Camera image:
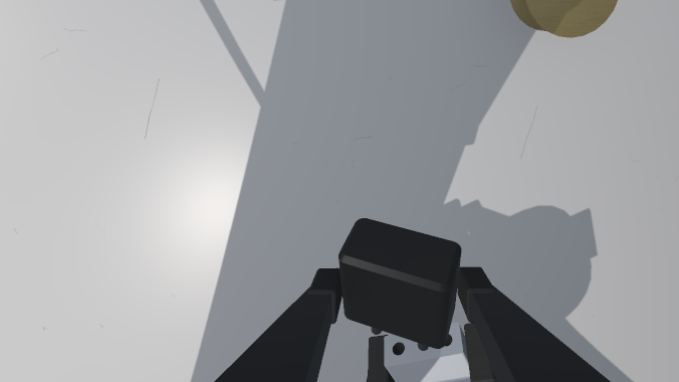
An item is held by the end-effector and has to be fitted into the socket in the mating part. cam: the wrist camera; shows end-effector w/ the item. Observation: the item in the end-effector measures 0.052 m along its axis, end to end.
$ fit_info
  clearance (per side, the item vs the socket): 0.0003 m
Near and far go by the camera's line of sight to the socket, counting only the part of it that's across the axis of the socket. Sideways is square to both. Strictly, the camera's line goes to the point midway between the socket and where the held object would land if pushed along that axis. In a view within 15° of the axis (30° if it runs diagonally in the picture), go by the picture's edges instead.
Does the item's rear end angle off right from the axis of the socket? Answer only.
yes
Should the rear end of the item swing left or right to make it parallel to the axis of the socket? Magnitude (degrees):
left, 17.1°
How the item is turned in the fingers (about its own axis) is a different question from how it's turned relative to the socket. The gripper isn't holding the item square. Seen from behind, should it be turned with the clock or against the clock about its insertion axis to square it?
It should be turned against the clock.
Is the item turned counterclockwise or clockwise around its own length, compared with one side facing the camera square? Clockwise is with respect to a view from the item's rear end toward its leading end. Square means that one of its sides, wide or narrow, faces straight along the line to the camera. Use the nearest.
clockwise
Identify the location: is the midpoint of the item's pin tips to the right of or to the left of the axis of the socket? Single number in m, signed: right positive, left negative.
-0.006
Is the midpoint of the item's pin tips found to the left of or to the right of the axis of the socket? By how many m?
left, 0.006 m
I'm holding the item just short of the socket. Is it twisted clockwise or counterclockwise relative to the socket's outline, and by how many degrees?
Clockwise, 20.0 degrees.
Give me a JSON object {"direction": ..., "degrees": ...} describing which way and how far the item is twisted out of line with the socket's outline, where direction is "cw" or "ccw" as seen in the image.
{"direction": "cw", "degrees": 20.0}
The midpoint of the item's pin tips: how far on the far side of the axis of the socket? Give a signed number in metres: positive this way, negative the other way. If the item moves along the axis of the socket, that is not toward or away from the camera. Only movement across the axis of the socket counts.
0.005
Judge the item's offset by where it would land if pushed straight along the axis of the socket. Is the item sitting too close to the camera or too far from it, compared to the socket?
Too far
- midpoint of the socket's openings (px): (422,344)
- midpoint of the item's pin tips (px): (399,337)
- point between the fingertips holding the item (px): (399,282)
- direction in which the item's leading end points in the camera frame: [0.02, 0.84, 0.55]
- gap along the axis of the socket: 0.003 m
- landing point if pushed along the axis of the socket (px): (402,342)
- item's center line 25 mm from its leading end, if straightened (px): (378,302)
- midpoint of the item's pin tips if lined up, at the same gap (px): (419,339)
